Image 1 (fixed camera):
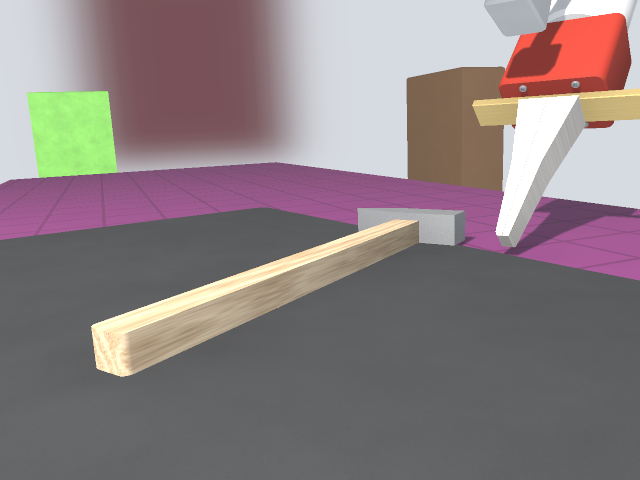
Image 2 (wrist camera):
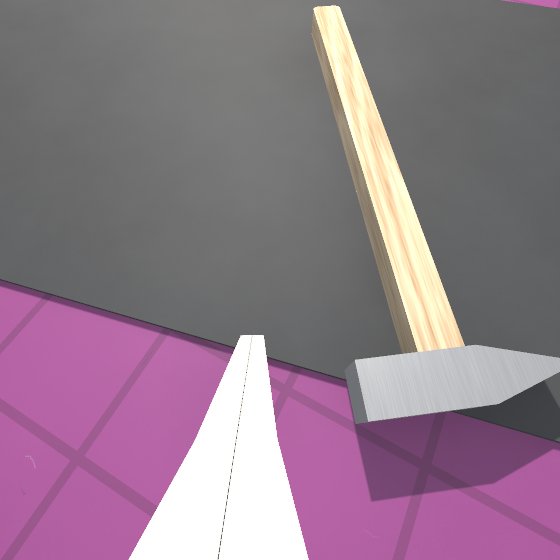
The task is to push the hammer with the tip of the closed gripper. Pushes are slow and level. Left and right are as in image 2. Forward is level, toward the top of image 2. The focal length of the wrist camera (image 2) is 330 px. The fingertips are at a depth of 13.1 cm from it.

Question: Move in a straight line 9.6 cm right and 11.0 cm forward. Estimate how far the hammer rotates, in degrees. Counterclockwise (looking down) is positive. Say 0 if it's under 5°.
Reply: -28
